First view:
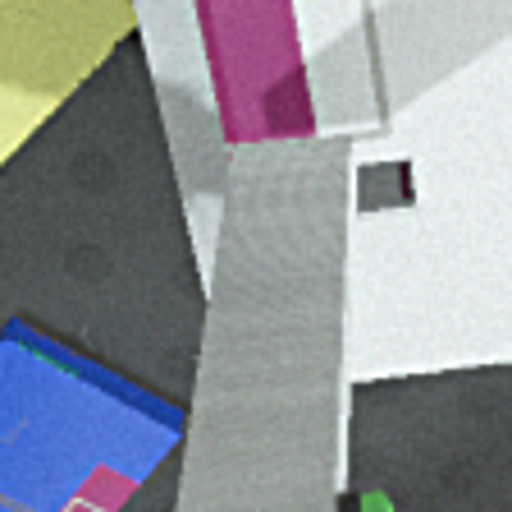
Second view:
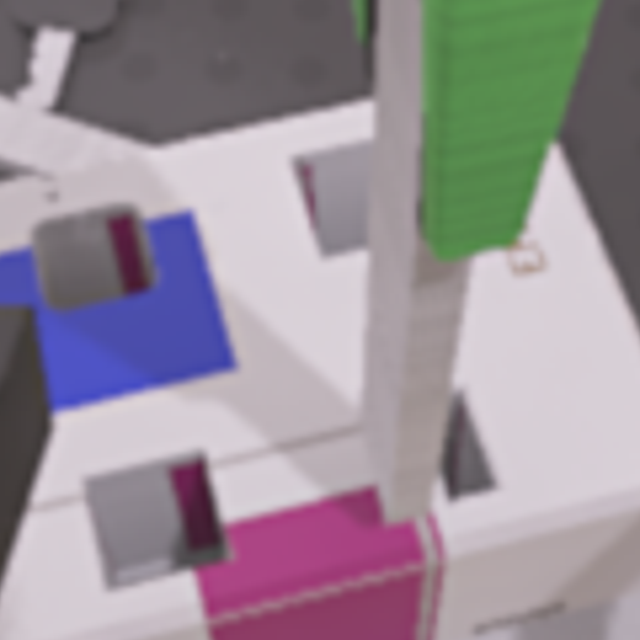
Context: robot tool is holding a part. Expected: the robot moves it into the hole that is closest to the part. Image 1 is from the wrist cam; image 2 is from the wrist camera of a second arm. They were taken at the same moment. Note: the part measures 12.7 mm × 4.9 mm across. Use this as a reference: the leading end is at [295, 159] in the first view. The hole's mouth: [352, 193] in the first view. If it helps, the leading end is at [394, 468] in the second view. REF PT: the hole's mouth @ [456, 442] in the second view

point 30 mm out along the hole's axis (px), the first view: [355, 346]
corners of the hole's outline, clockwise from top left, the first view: [286, 178], [410, 161], [417, 208], [296, 225]
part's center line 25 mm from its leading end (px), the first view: [282, 290]
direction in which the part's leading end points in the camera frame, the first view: [-0.01, -0.61, 0.79]
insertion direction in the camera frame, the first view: [-0.04, -0.61, 0.79]
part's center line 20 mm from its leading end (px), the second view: [403, 384]
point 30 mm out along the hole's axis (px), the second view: [475, 305]
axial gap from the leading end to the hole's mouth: 7.4 mm
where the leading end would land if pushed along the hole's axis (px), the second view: [393, 496]
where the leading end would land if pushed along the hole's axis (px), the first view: [296, 126]

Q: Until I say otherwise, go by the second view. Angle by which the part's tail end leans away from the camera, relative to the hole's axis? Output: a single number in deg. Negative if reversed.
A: -1

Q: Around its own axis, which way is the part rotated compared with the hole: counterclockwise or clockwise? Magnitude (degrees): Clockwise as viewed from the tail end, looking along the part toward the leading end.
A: 2° clockwise

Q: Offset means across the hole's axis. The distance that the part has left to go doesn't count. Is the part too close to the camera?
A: Yes.

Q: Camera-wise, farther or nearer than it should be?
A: Nearer

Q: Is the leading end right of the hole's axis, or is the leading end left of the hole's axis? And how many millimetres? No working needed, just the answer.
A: 6.7 mm left

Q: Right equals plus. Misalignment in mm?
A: -6.7 mm

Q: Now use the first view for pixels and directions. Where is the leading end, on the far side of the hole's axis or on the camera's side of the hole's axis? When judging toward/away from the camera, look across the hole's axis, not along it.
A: camera's side

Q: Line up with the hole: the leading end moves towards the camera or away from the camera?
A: away
